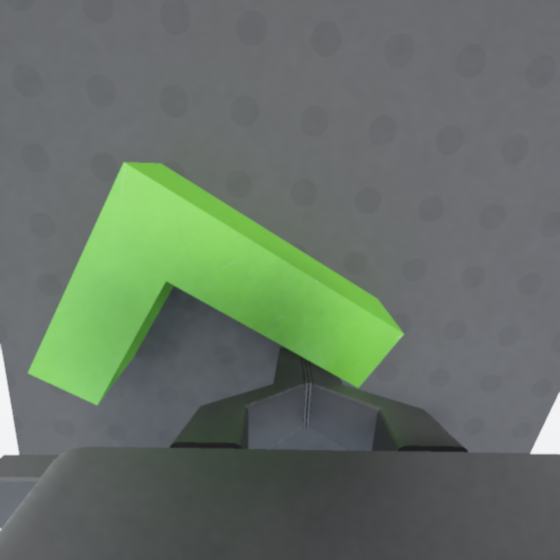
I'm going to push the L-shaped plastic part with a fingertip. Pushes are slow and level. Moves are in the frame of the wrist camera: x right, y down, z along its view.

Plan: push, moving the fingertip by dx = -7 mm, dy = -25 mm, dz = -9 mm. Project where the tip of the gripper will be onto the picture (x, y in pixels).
(280, 294)

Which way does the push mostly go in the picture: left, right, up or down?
up

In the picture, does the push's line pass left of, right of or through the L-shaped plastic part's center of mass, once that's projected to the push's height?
Right of it

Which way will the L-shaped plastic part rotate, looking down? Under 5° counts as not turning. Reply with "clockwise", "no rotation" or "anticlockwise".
anticlockwise

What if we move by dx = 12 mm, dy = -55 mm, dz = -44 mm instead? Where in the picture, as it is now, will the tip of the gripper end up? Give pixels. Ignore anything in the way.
(375, 154)

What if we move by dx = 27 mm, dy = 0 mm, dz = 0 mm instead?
(383, 368)
